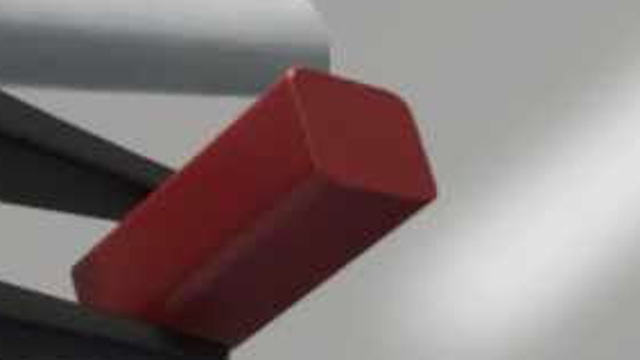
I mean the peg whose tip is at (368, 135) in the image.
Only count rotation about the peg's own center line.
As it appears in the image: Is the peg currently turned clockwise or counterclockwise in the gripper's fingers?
counterclockwise
